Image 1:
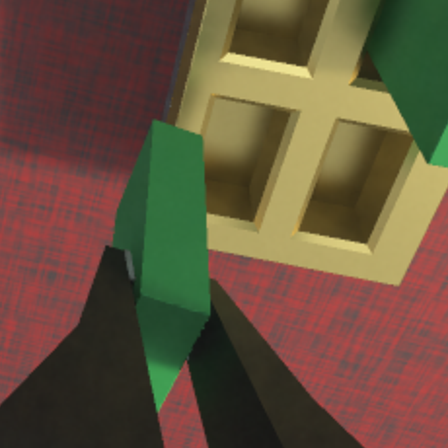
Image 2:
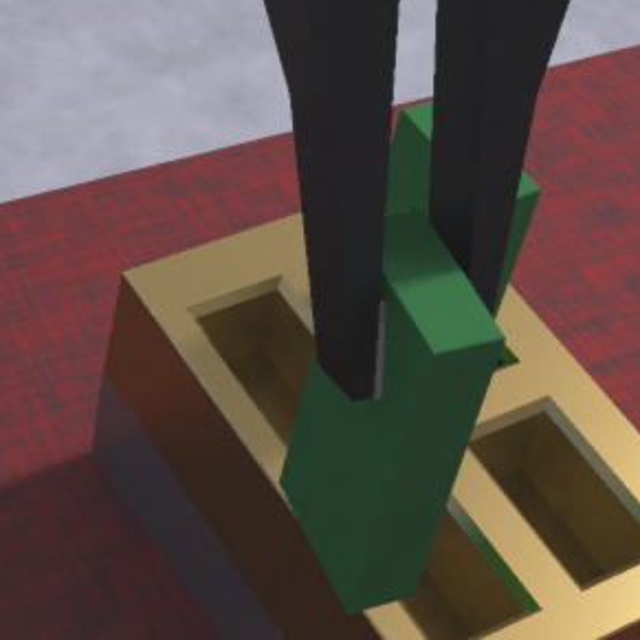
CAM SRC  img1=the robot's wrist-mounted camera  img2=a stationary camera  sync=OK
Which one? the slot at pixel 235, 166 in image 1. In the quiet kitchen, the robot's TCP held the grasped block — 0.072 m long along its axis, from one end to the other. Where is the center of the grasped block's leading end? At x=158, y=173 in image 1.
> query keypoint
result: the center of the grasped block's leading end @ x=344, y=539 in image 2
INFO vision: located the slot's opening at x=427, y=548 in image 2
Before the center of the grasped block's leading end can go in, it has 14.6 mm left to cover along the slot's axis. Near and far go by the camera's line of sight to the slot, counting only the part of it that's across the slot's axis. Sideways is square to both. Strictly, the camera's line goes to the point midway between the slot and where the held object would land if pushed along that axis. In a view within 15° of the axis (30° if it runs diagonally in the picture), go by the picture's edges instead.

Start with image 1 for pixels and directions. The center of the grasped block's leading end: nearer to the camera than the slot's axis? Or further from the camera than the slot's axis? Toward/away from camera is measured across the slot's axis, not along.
Nearer
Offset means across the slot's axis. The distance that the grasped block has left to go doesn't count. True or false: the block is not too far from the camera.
True
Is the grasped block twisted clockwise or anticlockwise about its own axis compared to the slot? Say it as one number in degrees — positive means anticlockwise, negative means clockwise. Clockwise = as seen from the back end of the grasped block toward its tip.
-8
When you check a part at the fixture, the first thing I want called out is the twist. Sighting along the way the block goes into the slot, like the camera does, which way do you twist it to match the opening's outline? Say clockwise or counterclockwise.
counterclockwise
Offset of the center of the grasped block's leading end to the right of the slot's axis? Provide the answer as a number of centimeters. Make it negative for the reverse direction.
-2.2
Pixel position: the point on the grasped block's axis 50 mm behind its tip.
x=151, y=288
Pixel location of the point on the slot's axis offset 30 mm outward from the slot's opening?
x=242, y=224
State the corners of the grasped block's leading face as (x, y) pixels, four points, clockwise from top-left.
x=153, y=118, x=202, y=135, x=162, y=224, x=116, y=209
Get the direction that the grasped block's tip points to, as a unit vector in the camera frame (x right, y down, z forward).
[0.11, -0.52, 0.85]
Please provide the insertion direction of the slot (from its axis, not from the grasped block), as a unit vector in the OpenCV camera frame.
[0.11, -0.52, 0.84]
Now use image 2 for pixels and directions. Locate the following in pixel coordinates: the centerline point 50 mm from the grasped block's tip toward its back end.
x=399, y=364
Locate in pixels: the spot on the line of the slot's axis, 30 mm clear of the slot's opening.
x=462, y=453
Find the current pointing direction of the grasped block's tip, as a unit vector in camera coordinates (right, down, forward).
[-0.13, 0.77, 0.62]
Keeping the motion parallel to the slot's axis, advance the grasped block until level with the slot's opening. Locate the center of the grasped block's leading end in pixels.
x=329, y=585
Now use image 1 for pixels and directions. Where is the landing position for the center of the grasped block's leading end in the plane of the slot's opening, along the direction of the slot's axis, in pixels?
x=159, y=148
